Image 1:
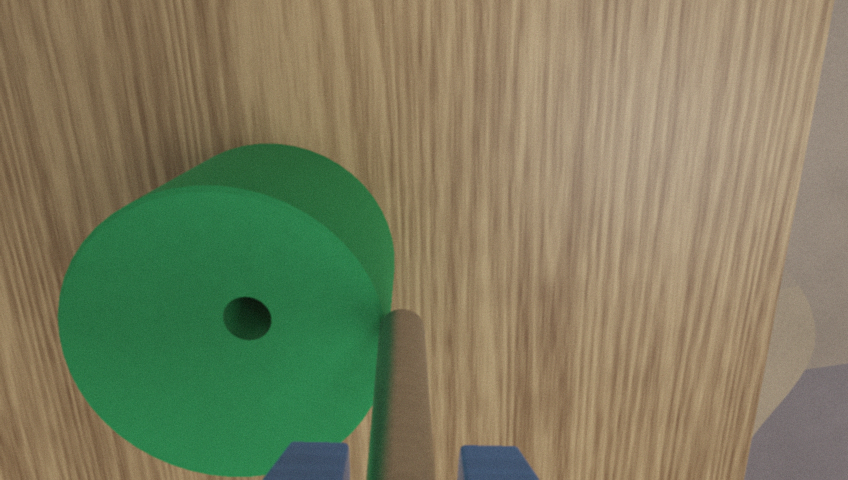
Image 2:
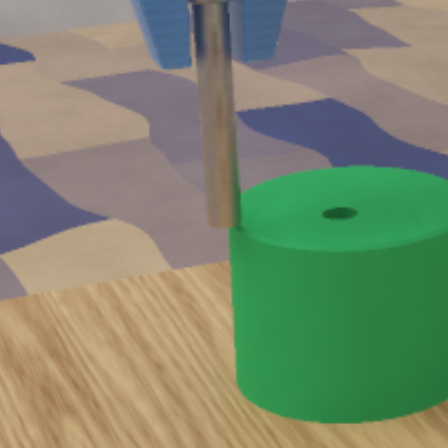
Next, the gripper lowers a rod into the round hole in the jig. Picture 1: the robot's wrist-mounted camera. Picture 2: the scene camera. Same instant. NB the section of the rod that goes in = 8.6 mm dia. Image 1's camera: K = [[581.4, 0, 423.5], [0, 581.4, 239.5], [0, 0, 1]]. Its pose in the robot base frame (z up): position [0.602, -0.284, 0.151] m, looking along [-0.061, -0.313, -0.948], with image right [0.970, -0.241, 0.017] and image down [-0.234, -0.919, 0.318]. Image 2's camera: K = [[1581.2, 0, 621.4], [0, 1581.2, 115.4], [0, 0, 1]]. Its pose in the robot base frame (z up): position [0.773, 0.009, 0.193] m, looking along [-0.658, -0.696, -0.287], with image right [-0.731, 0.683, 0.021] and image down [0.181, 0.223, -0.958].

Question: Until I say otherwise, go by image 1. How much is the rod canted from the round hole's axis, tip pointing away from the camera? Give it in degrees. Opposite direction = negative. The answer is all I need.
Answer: 1

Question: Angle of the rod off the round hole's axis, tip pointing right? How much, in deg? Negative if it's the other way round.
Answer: -1
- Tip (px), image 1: (401, 329)
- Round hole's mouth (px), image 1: (247, 318)
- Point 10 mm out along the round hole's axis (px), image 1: (232, 344)
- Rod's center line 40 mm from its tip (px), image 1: (400, 472)
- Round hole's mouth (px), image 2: (339, 213)
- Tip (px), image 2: (224, 221)
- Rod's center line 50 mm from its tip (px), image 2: (211, 31)
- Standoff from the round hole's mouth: 2.0 mm
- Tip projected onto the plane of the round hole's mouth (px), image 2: (225, 229)
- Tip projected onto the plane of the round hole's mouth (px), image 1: (402, 324)

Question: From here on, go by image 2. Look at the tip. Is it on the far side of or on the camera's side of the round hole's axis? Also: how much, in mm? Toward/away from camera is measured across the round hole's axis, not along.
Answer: Camera's side, 7.2 mm

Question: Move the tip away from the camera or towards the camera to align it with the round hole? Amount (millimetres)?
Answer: Away, 7.2 mm
